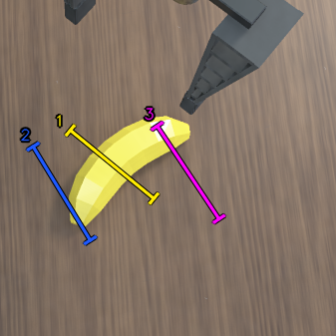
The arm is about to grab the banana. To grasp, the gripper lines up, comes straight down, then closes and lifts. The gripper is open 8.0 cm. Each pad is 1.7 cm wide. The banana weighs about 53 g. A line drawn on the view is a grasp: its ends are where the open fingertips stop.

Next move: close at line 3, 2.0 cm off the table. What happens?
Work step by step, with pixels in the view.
Open fingertips: (157, 126) and (219, 218)
Way in: a finger hits the banana at (146, 128).
Answer: A finger hits the banana on the way in.
